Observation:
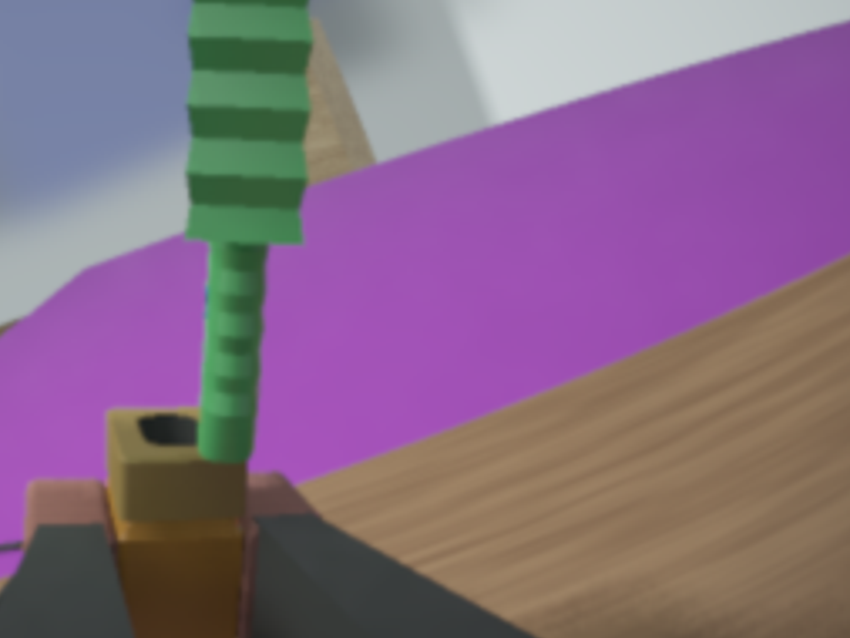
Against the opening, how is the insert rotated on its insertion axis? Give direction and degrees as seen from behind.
Clockwise 12°
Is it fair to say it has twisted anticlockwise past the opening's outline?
No
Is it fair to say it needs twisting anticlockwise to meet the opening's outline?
Yes
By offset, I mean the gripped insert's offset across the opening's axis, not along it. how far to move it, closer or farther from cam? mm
farther, 7.2 mm
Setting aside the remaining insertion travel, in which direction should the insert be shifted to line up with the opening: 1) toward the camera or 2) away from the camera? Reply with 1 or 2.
2
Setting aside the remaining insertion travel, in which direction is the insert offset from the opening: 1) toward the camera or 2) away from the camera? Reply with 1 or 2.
1
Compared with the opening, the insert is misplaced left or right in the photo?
Right
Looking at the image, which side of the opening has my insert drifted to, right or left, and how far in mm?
Right, 5.4 mm
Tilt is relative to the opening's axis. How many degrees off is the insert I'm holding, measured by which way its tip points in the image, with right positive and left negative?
-2°
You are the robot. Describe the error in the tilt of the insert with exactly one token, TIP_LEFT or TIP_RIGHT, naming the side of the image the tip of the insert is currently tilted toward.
TIP_LEFT
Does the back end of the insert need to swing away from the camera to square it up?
Yes
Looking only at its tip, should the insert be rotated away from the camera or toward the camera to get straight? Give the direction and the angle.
Toward the camera, 9°
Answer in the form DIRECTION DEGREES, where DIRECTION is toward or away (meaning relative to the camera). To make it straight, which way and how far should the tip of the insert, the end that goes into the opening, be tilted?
toward 9
